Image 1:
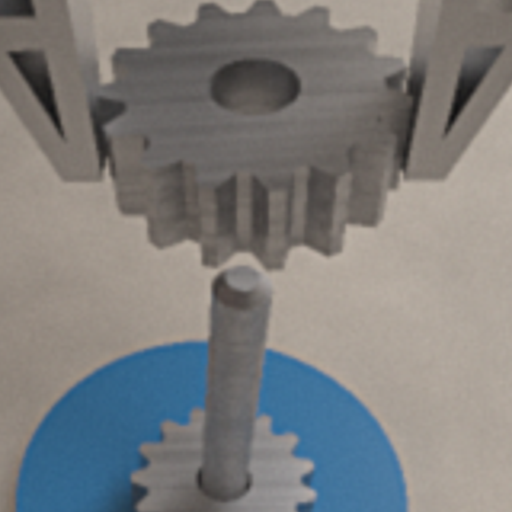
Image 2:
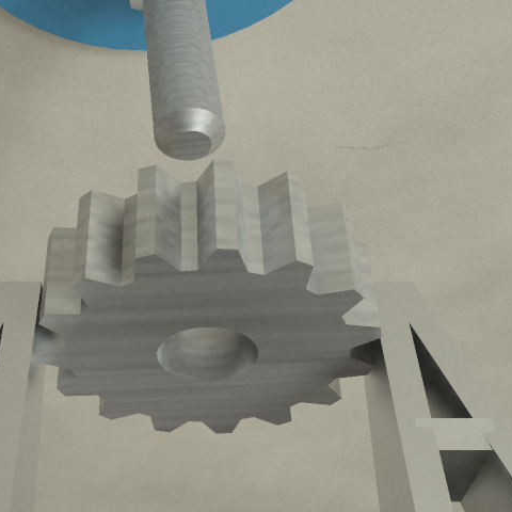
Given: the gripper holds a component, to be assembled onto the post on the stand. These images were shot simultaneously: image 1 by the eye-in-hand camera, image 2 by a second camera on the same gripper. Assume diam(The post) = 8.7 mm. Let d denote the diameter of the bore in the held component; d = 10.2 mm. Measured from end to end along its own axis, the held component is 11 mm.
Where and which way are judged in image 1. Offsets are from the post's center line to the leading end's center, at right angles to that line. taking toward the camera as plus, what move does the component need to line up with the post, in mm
-0.8 mm
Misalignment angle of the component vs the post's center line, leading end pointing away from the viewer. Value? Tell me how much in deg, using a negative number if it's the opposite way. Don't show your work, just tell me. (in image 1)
0.9
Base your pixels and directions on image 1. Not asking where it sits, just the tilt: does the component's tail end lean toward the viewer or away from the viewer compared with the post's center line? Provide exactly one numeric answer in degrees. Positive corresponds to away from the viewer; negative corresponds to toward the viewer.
-0.9
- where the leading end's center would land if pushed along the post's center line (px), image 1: (243, 282)
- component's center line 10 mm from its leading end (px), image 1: (254, 91)
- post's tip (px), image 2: (191, 145)
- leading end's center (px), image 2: (205, 271)
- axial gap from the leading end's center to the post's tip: 18.3 mm
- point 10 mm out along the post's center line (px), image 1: (248, 219)
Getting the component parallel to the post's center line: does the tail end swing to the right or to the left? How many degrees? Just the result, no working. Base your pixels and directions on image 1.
right, 4.2°
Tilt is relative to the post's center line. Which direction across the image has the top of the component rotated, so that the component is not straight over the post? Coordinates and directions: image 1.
Left
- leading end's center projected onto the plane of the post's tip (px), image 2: (190, 151)
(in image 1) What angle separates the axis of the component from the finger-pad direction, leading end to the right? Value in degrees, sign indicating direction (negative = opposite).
0.0
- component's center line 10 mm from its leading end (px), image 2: (207, 349)
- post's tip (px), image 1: (243, 277)
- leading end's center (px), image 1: (253, 168)
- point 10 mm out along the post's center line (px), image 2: (198, 208)
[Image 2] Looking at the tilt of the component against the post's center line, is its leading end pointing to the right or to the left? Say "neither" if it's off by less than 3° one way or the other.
right
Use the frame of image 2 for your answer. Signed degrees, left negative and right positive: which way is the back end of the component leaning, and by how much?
-4.3°
